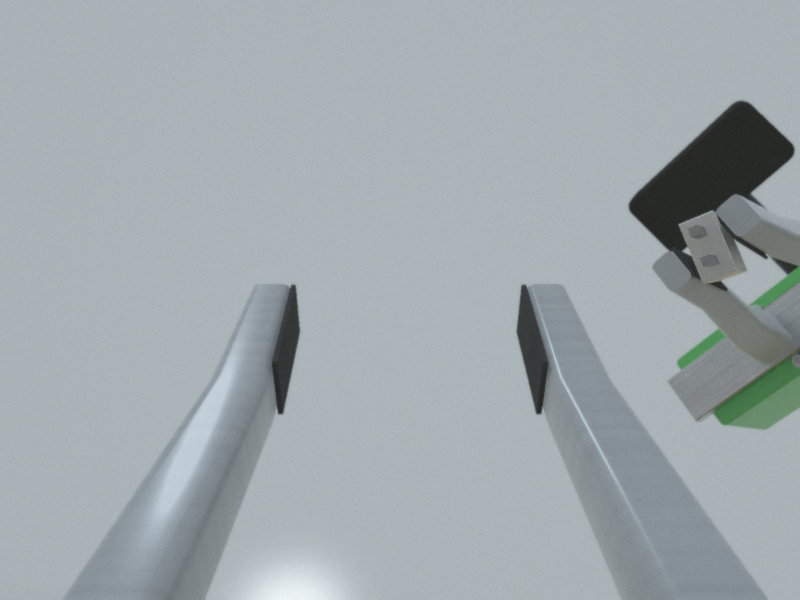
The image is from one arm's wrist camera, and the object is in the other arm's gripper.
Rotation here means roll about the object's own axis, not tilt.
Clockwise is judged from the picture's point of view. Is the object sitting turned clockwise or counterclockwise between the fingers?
Clockwise

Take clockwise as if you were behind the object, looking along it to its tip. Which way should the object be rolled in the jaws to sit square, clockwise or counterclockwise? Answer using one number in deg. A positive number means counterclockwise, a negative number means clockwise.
-20
